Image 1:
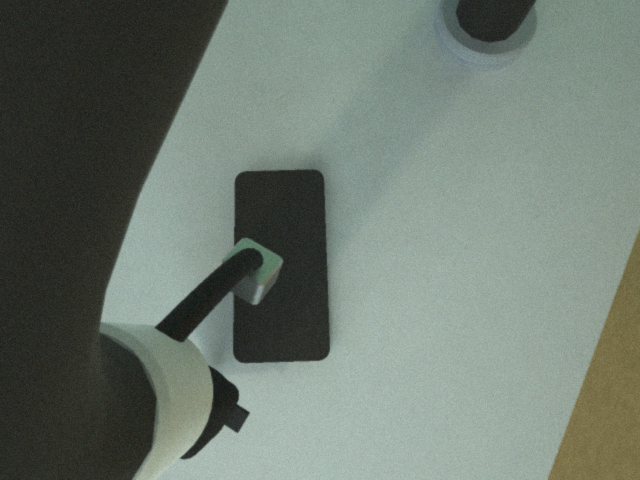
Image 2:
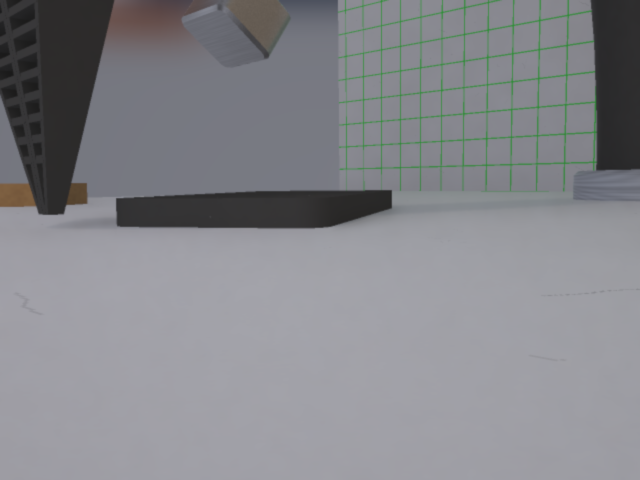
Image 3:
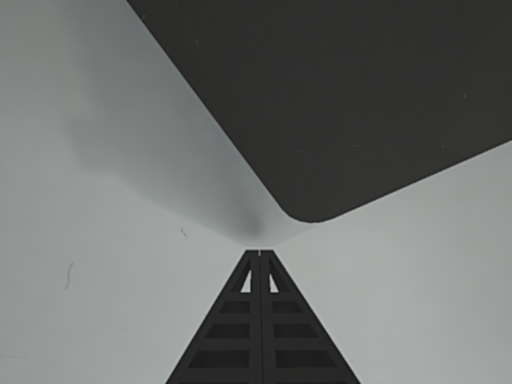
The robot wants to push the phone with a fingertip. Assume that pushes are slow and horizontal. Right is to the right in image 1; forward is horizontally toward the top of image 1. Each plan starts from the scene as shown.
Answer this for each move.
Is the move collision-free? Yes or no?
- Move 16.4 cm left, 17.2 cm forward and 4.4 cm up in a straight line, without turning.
Yes
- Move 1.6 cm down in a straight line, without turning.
No
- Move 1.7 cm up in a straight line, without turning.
Yes
